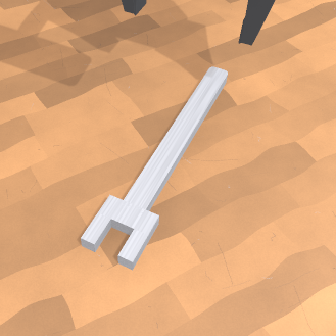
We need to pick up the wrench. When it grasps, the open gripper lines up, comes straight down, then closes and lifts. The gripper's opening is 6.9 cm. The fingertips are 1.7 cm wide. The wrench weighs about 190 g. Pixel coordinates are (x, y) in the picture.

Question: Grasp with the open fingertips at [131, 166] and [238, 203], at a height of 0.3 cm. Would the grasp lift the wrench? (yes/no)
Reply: yes
